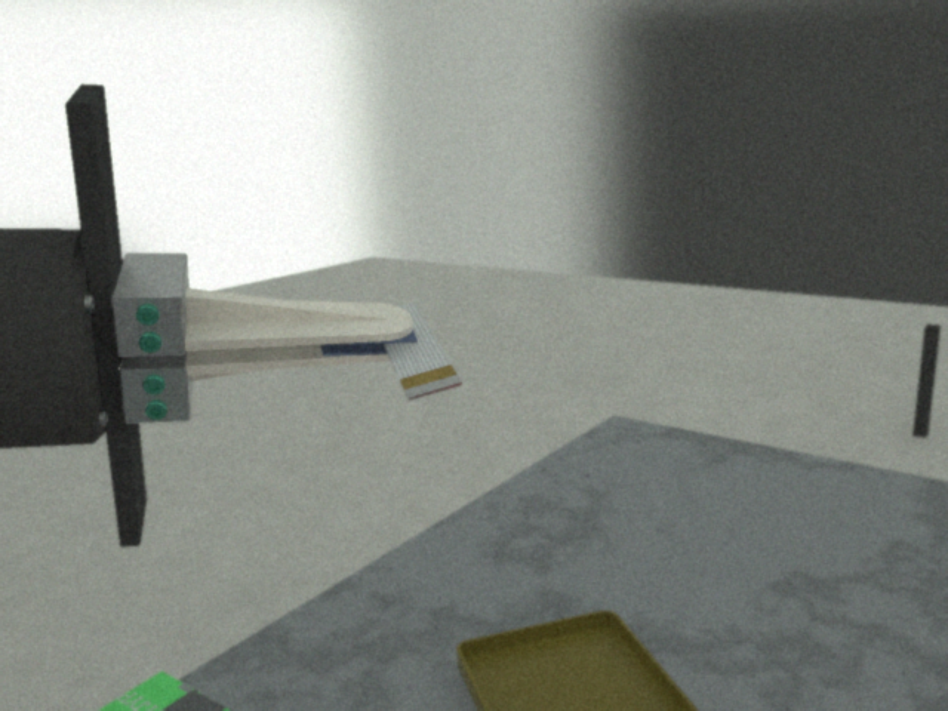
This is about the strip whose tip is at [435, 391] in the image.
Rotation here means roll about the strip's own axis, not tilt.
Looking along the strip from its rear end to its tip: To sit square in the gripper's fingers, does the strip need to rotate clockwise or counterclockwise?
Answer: Counterclockwise

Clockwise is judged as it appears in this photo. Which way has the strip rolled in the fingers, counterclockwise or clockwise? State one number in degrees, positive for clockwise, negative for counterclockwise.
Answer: -14

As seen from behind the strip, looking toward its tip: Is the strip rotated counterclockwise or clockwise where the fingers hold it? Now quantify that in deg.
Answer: Clockwise, 14°
